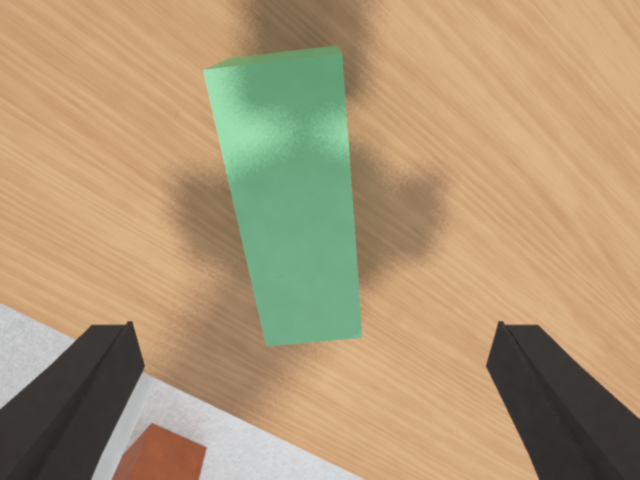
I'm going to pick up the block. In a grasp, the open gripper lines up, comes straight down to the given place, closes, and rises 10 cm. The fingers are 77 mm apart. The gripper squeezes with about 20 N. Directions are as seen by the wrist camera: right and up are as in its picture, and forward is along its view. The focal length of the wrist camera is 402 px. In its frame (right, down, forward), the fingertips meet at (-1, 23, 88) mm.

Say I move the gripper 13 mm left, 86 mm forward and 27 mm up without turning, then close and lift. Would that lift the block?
Yes

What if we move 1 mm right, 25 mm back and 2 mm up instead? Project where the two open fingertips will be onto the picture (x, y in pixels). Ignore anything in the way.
(72, 372) and (566, 372)

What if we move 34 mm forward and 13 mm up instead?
(190, 270) and (443, 270)

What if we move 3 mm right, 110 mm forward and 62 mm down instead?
(247, 411) and (403, 411)

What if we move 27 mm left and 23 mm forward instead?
(79, 322) and (358, 322)

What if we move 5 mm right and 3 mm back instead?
(158, 347) and (522, 347)

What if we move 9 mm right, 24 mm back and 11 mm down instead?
(128, 455) and (611, 453)
